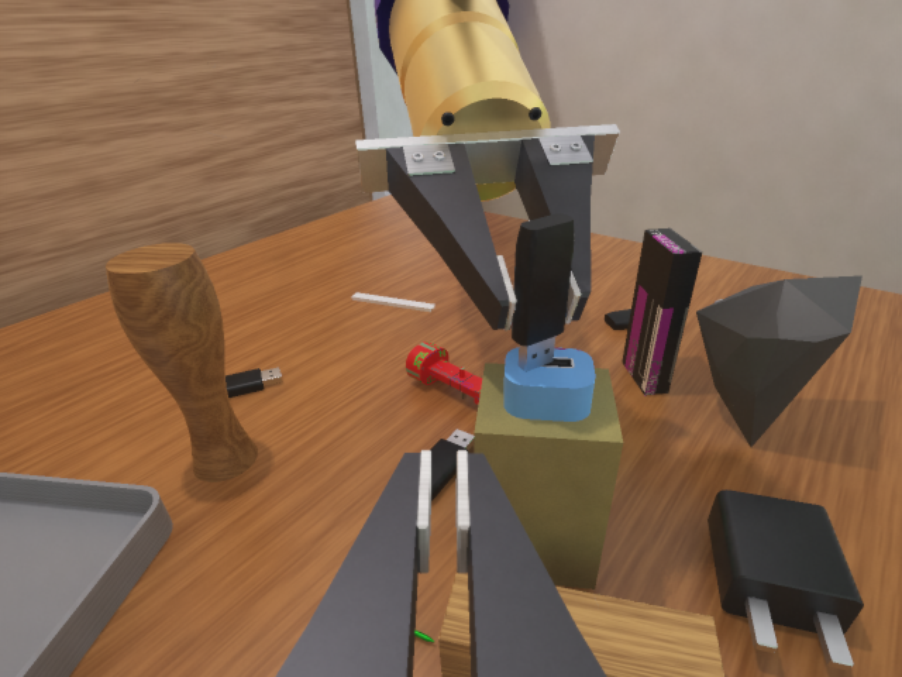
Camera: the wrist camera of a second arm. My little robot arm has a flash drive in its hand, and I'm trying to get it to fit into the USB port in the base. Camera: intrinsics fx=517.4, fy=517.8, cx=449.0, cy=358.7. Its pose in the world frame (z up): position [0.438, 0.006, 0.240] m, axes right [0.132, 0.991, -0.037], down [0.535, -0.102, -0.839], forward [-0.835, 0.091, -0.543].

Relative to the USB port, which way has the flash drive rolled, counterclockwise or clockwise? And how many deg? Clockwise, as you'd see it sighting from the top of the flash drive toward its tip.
37.5 degrees counterclockwise
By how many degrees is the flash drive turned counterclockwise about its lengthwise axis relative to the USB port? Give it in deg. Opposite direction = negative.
+37.5
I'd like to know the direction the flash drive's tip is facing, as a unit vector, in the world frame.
[-0.05, 0.00, -1.00]
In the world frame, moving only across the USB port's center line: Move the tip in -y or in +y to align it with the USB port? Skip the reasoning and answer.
+y
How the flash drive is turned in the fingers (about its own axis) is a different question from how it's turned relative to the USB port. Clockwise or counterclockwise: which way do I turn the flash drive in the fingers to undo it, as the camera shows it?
clockwise
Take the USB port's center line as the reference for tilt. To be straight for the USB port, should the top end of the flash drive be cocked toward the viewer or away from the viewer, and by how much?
Away from the viewer, 2.6°
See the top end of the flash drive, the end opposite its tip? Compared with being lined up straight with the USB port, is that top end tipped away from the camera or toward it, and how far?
Toward the camera, 2.6 degrees.
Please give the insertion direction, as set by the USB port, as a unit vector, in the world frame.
[0.00, 0.00, -1.00]
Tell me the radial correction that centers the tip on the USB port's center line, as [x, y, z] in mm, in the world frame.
[-0.3, 6.5, 0.0]
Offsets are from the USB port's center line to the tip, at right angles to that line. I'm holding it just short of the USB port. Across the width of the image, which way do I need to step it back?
To the right.
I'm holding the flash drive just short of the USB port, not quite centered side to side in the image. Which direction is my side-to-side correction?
Rightward.
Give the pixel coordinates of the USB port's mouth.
[553, 362]
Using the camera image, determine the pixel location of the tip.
[535, 363]
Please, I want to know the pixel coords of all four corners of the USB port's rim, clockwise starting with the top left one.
[535, 357], [571, 359], [572, 367], [535, 365]
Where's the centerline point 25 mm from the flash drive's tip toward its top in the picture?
[540, 300]
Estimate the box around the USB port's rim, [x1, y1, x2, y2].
[535, 357, 572, 367]
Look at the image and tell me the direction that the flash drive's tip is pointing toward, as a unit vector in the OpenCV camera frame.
[0.03, 0.81, 0.58]
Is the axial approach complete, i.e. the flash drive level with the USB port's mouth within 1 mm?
yes
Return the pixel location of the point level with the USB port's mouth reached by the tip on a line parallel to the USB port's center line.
[535, 364]
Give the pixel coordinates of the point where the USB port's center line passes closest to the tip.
[553, 361]
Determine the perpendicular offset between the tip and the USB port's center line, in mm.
7
